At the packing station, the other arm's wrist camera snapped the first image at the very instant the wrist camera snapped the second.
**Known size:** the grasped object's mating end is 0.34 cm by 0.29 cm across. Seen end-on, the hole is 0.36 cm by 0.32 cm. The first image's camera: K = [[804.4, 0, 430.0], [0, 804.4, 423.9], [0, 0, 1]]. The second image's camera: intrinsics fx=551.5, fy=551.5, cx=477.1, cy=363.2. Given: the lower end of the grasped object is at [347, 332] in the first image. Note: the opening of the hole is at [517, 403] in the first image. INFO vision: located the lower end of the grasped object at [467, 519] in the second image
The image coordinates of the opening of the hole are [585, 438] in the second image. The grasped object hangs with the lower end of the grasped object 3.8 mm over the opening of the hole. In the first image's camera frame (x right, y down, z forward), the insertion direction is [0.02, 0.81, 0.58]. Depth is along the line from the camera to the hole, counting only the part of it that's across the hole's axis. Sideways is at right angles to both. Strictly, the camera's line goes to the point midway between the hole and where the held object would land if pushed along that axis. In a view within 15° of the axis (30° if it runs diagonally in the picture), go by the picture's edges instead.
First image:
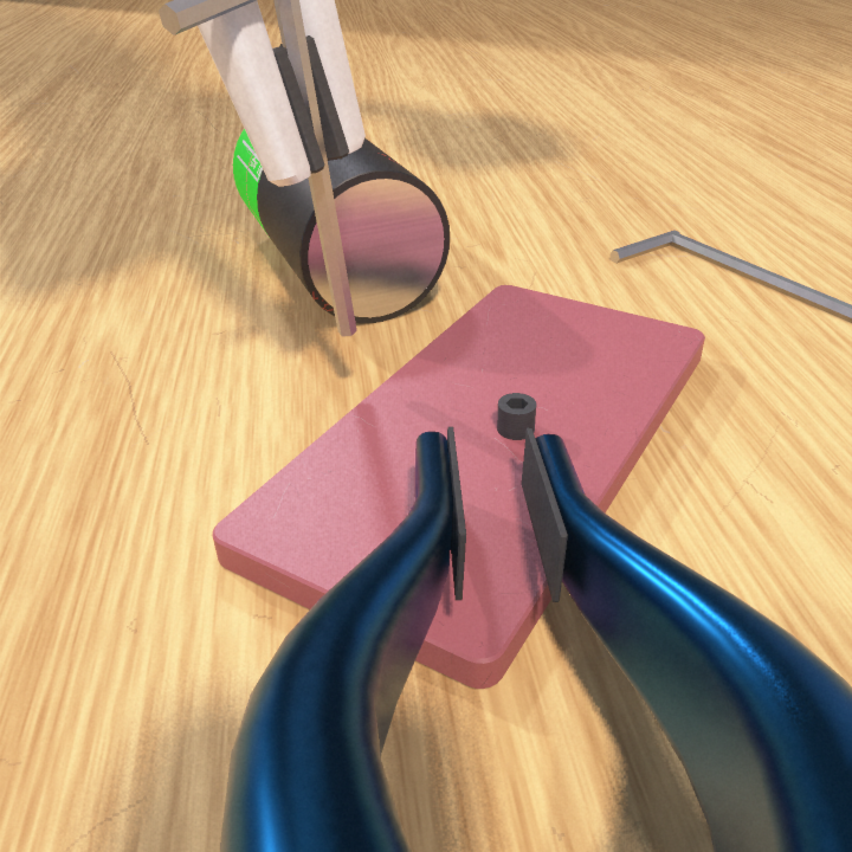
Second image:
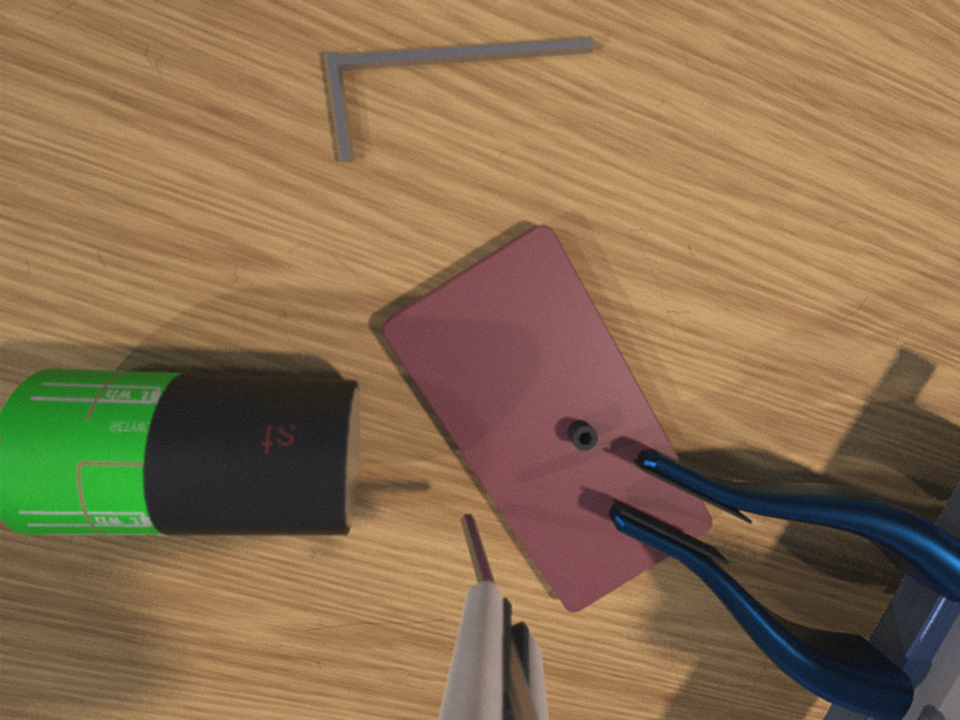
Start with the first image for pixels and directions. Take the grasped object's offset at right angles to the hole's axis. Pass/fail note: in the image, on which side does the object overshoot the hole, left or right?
Left
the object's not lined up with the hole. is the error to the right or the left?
to the left
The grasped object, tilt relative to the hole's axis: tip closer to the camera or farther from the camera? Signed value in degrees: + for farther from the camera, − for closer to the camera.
6.4
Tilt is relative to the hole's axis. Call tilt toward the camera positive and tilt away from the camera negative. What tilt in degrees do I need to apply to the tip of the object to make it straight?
+6.4°
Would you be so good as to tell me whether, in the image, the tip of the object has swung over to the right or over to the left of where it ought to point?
It has swung 3.8° over to the right.
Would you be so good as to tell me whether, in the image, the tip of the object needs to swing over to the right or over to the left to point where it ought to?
It needs to swing 3.8° over to the left.
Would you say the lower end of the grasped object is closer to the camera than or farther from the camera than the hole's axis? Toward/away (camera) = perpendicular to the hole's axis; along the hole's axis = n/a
farther
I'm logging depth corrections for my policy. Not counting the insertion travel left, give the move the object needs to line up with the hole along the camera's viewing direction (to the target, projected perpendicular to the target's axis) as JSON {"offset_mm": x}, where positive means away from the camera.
{"offset_mm": -17.9}
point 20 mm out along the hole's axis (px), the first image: [523, 290]
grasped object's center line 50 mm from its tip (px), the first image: [291, 29]
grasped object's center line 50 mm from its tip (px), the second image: [525, 712]
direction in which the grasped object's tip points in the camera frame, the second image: [-0.19, -0.31, 0.93]
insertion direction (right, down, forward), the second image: [-0.12, -0.20, 0.97]
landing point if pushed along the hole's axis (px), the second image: [465, 511]
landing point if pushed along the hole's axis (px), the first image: [349, 350]
